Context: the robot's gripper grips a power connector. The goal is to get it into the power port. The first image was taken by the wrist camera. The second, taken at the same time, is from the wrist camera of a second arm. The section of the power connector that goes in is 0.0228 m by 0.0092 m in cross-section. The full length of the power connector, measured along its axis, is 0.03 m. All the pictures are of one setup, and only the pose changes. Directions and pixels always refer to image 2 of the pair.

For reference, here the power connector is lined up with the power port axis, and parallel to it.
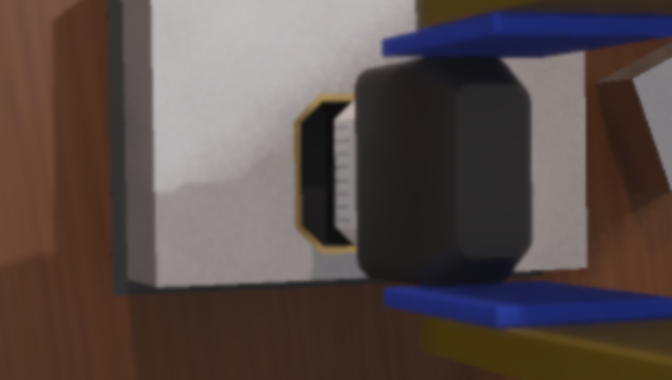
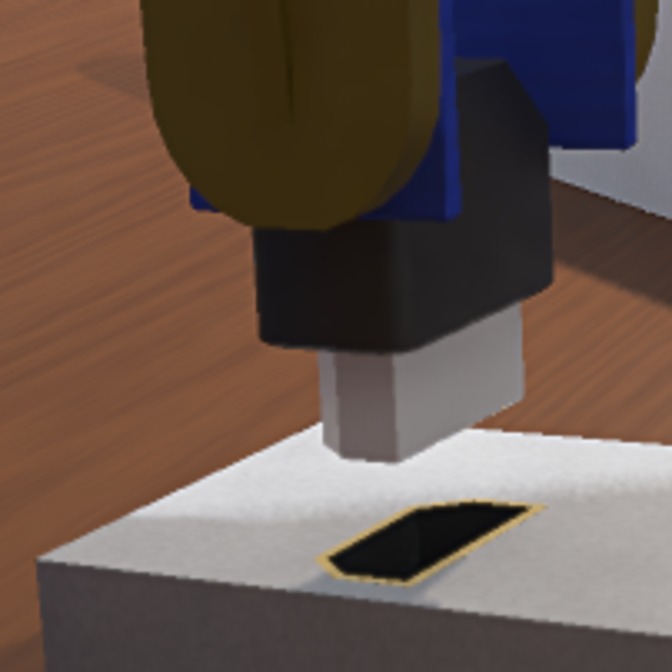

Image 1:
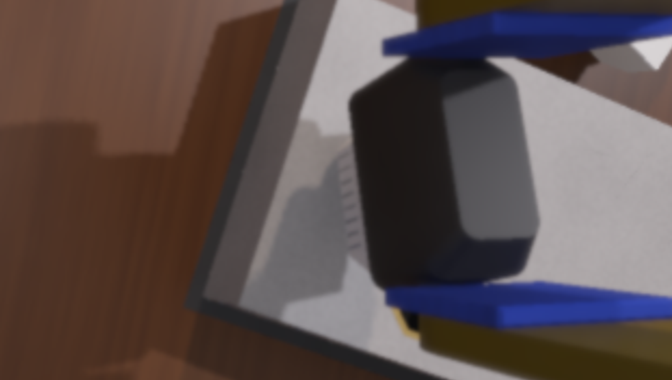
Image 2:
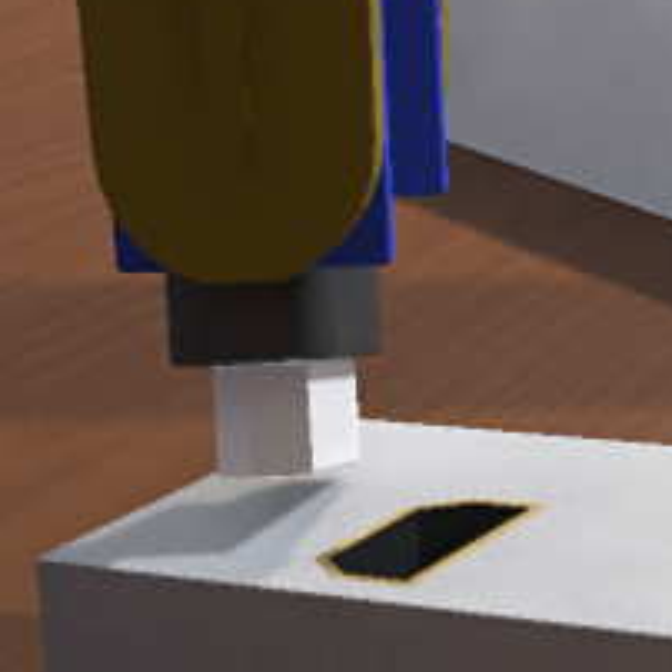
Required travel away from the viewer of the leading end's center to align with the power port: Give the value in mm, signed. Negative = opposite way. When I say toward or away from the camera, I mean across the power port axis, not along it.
-12

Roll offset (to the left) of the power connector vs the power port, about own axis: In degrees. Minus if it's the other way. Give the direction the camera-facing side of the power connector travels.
-20
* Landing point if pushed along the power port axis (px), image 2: (290, 509)
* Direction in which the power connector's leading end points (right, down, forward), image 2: [0.06, 0.99, 0.10]

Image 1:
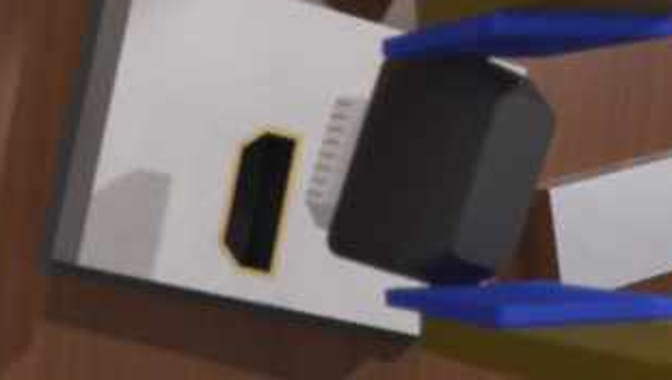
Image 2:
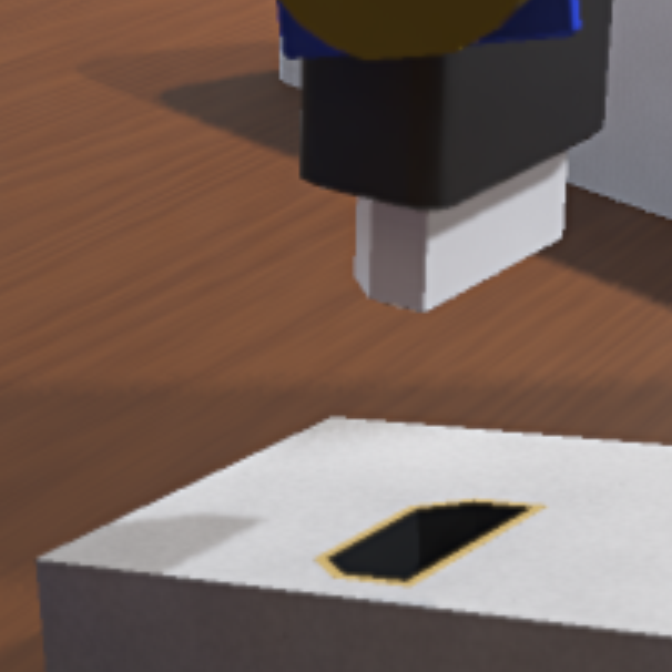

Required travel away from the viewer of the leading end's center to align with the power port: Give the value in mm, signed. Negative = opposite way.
-6

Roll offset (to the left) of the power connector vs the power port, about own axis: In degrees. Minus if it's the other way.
4
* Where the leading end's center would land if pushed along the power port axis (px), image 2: (461, 515)
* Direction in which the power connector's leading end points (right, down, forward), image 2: [-0.01, 0.88, 0.47]

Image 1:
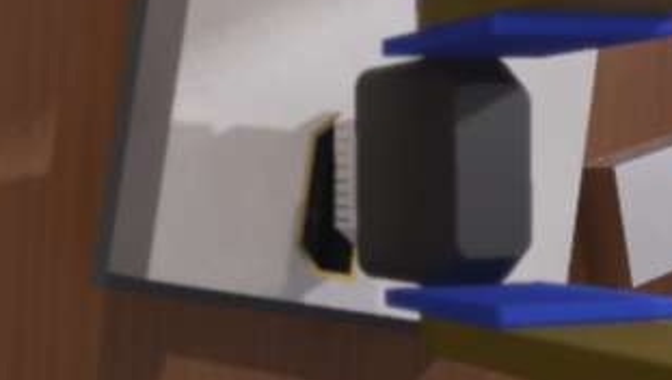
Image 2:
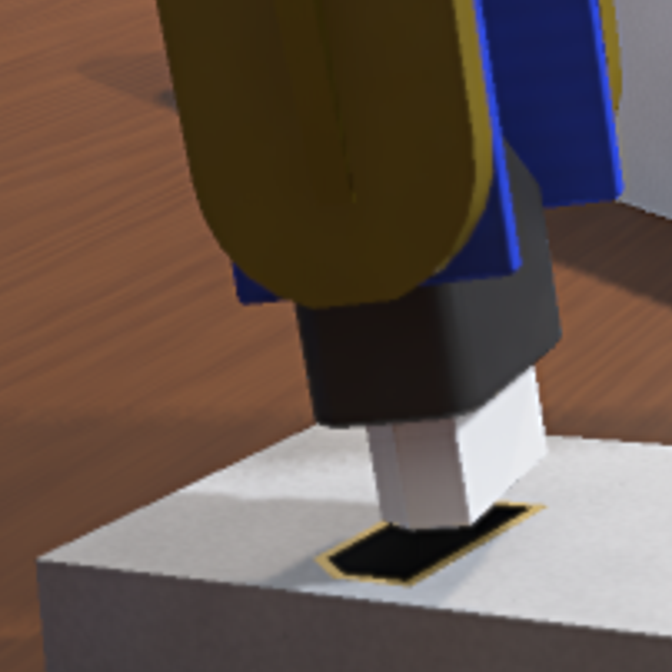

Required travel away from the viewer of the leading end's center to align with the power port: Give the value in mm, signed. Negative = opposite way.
-2

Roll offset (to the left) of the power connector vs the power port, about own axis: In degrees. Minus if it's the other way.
-11
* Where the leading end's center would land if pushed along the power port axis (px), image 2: (462, 528)
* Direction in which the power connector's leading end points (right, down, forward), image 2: [0.18, 0.95, 0.27]
